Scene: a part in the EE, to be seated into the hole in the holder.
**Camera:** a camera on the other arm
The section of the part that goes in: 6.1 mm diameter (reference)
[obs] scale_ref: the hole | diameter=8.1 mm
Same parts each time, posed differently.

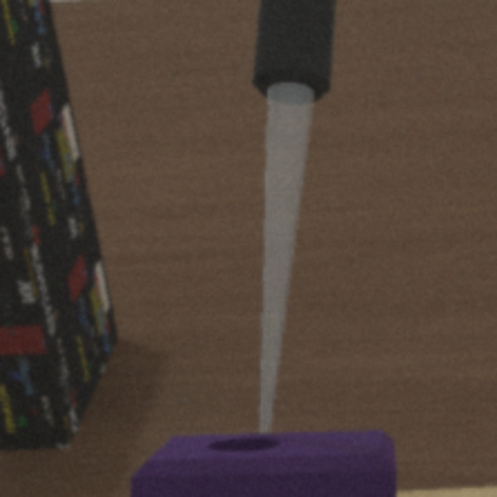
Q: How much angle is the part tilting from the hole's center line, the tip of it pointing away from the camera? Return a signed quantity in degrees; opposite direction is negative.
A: -15
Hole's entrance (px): (243, 444)
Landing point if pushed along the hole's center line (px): (264, 436)
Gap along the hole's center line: 0.3 mm

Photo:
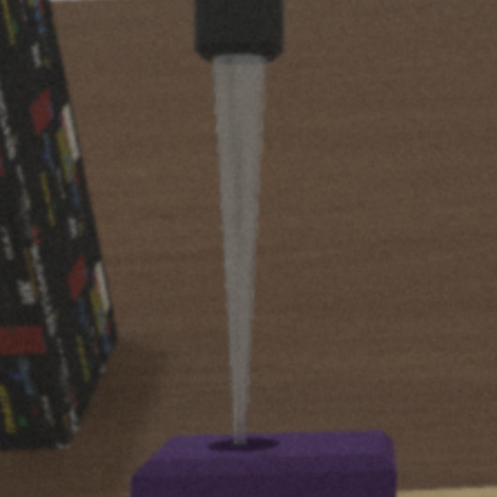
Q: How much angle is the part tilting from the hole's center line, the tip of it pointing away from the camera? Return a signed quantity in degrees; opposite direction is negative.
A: 0
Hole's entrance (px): (243, 444)
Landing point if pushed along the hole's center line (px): (240, 445)
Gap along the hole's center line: 0.2 mm

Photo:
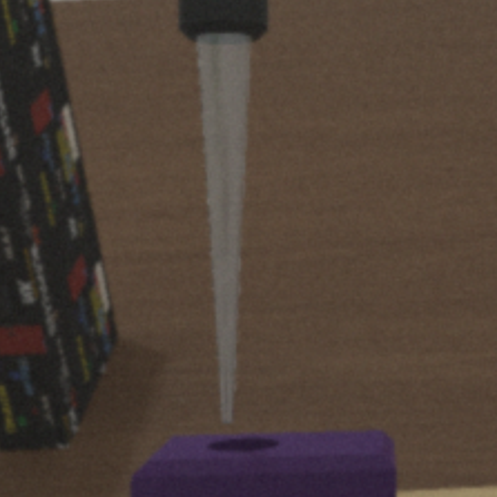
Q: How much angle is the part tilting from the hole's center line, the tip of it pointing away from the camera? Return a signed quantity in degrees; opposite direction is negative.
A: 0
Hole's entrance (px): (243, 444)
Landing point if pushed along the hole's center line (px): (227, 446)
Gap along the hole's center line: 2.6 mm

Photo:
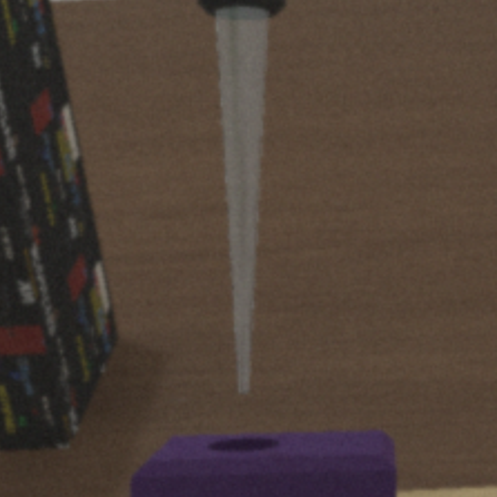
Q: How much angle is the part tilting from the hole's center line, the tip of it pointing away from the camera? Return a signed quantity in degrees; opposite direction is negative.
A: 0
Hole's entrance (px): (243, 444)
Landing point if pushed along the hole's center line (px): (243, 444)
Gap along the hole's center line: 5.7 mm

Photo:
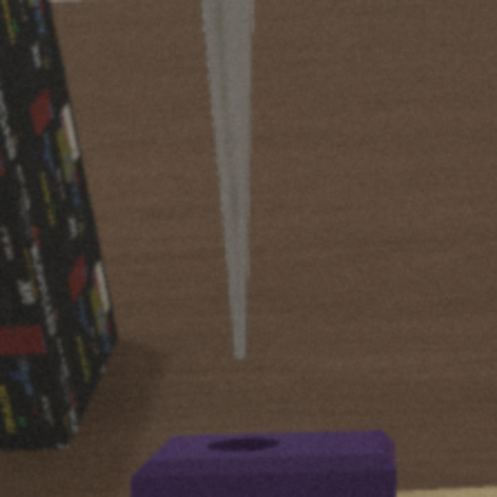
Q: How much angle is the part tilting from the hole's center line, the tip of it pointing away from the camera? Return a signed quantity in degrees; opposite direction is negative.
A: -1
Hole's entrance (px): (243, 444)
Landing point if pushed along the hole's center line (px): (241, 452)
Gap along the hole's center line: 10.0 mm

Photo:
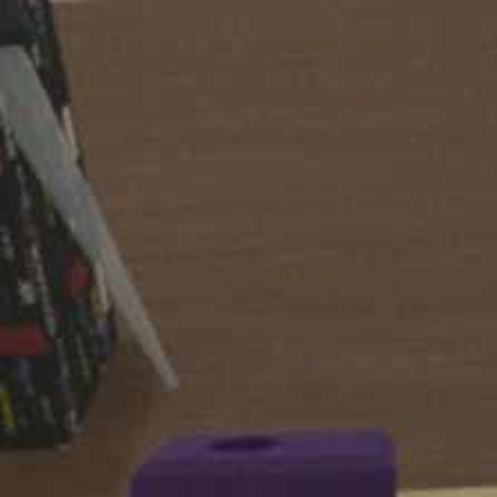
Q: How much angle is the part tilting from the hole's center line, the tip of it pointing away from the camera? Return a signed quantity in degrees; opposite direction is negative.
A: -8
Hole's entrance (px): (243, 444)
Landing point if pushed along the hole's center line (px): (173, 447)
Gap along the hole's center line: 6.5 mm

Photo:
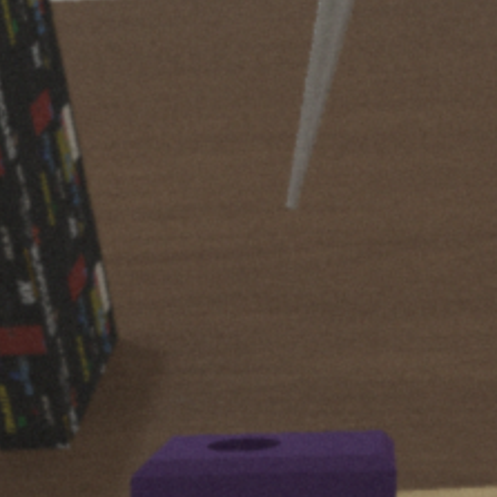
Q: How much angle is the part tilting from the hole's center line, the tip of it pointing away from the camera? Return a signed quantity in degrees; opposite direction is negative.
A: 8
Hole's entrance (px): (243, 444)
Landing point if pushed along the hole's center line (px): (293, 433)
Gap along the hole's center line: 26.5 mm

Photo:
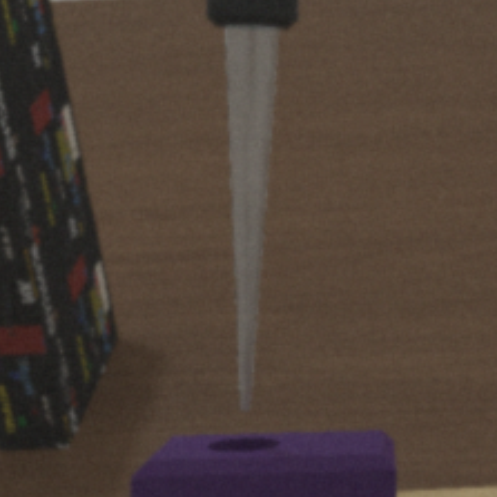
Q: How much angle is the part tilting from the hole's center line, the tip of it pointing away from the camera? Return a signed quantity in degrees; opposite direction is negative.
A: 8
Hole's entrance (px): (243, 444)
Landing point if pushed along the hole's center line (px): (245, 441)
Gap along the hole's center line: 3.6 mm
